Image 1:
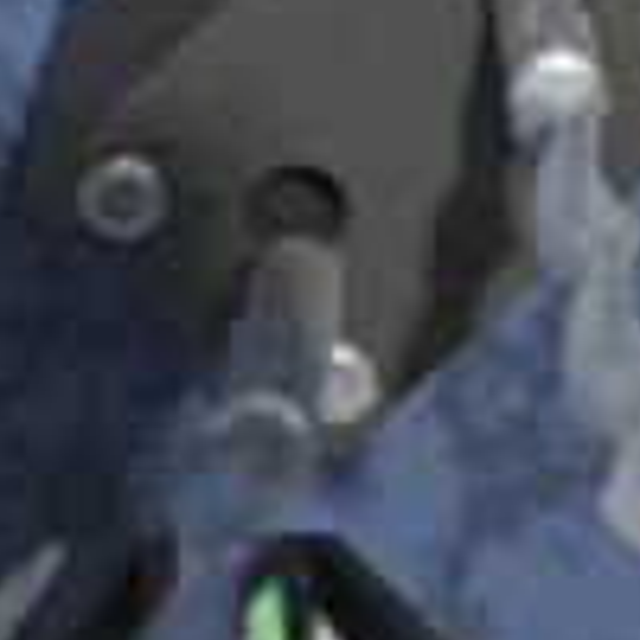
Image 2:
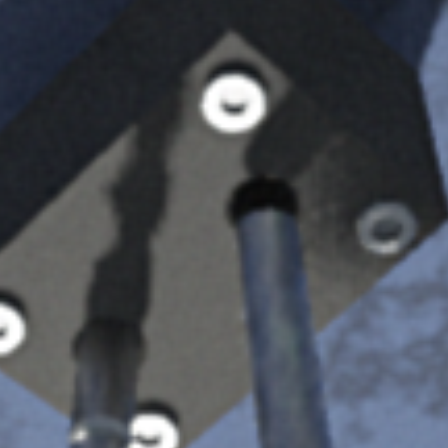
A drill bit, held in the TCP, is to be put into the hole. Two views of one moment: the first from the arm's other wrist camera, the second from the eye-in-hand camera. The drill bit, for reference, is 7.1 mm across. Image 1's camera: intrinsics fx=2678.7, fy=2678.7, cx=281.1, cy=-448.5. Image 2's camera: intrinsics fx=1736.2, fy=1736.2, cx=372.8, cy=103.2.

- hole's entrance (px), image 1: [297, 214]
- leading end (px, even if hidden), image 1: [297, 280]
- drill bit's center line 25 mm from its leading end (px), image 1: [275, 378]
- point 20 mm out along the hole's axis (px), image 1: [300, 351]
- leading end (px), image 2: [265, 228]
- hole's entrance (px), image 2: [264, 208]
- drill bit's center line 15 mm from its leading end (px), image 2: [280, 334]
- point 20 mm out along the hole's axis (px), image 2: [268, 309]
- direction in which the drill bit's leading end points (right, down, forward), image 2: [-0.14, -0.68, 0.72]
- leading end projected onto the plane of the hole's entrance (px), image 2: [264, 194]
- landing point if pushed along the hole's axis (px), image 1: [296, 234]
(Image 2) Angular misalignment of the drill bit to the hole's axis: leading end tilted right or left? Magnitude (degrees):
4° left
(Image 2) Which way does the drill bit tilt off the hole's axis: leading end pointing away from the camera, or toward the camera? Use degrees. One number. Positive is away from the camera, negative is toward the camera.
-15
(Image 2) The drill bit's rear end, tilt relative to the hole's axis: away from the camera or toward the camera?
away
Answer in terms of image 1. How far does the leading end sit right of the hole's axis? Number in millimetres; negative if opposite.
0
